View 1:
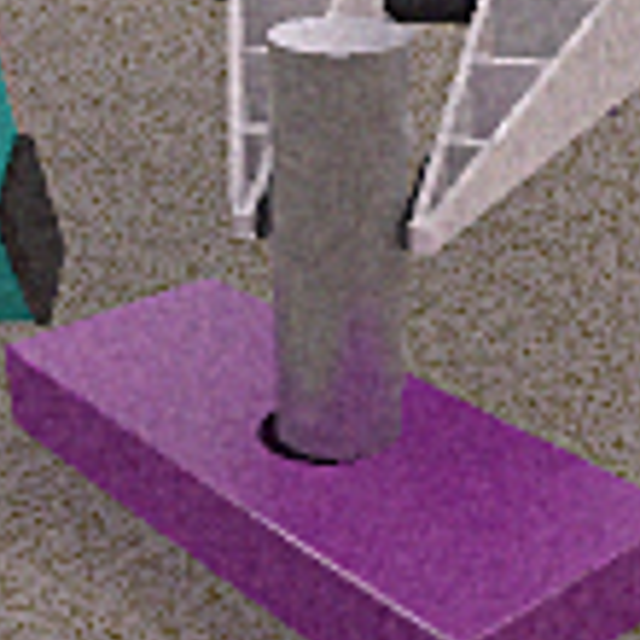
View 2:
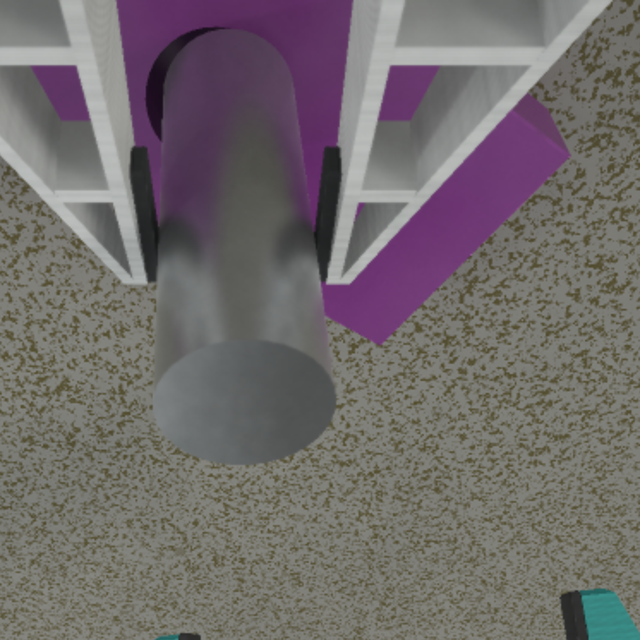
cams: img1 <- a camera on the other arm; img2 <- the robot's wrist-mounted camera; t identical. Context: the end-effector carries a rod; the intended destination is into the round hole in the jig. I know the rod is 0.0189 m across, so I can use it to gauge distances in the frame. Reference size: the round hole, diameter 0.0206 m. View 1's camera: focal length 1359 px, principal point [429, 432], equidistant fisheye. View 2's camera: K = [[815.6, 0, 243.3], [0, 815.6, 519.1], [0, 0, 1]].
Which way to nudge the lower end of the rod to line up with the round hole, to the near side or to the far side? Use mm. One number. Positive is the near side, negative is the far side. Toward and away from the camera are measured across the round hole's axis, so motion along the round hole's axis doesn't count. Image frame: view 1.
0
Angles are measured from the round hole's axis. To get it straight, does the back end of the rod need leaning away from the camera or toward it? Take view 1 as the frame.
Away from the camera
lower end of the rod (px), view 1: [339, 424]
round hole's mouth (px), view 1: [325, 430]
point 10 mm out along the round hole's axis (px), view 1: [324, 370]
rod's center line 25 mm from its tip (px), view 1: [338, 275]
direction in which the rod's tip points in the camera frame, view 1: [-0.03, 0.85, 0.53]
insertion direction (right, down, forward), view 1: [-0.02, 0.87, 0.49]
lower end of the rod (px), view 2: [228, 98]
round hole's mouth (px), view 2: [215, 102]
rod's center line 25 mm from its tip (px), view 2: [234, 201]
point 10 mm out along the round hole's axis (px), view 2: [215, 137]
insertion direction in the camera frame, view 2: [-0.02, -0.79, 0.61]
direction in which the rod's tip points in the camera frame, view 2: [-0.04, -0.82, 0.57]
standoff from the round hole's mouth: 1 mm
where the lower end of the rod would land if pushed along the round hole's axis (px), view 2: [228, 95]
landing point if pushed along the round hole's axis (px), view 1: [339, 428]
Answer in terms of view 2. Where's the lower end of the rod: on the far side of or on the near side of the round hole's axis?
near side
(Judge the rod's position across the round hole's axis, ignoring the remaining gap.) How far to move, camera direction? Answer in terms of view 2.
1 mm away from the camera.
